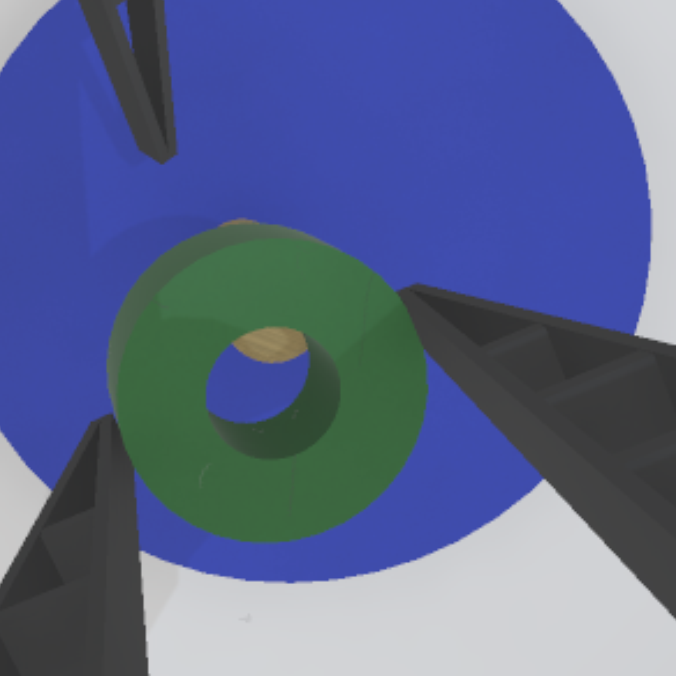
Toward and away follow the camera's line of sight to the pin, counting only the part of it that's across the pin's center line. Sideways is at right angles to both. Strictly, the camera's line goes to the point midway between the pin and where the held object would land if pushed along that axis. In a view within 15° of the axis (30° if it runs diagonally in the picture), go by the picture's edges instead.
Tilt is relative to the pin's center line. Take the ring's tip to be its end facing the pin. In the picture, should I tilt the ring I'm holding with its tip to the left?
No

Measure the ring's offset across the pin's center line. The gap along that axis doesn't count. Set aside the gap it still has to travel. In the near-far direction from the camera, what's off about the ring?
It's too far from the camera.

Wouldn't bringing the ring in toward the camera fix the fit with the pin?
Yes

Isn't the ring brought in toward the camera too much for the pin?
No

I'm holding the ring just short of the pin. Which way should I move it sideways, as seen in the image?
Right.

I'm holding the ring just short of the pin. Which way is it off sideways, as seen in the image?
Left.
